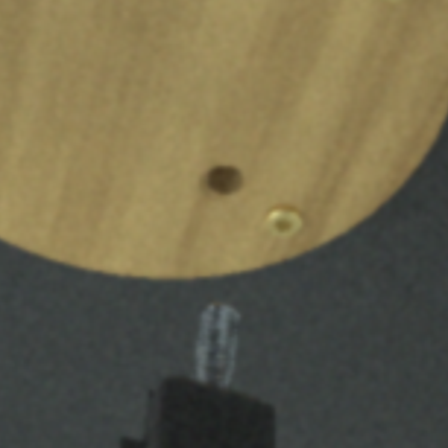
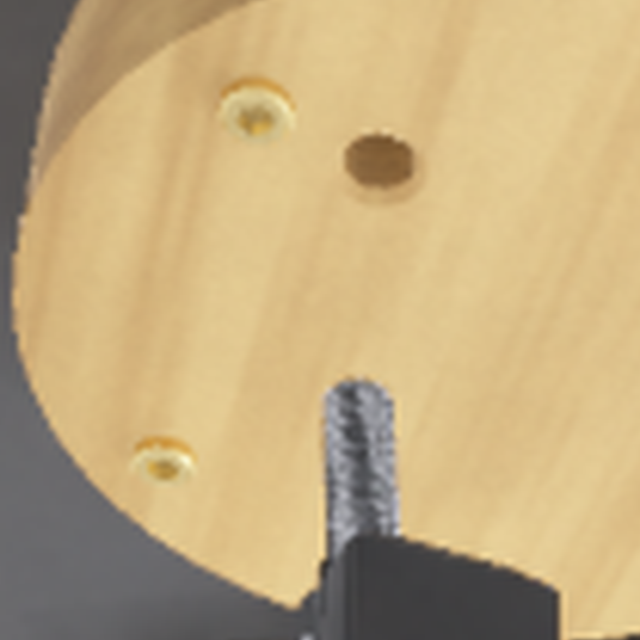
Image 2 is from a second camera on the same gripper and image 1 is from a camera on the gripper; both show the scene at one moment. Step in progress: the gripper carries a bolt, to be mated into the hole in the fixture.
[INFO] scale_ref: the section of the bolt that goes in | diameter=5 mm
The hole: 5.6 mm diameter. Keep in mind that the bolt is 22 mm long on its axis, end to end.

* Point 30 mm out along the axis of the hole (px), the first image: (216, 345)
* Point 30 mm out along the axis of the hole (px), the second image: (360, 479)
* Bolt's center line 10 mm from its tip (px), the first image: (212, 374)
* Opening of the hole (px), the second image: (378, 170)
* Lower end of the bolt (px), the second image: (357, 400)
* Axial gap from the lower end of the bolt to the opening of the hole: 23.9 mm
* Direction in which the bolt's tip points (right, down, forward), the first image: [0.09, -0.83, 0.55]
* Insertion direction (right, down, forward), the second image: [0.00, -0.83, 0.55]
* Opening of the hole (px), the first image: (224, 184)
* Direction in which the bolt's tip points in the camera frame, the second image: [-0.08, -0.83, 0.55]
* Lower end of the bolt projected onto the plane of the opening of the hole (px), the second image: (372, 159)
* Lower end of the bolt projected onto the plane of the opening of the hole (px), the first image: (227, 190)
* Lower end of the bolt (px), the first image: (221, 315)

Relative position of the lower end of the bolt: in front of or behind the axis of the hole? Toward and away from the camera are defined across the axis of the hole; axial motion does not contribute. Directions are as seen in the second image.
In front

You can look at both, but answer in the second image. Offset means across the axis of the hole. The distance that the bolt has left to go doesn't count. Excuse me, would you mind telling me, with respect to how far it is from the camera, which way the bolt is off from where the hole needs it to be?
Too near the camera
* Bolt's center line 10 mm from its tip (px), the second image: (362, 513)
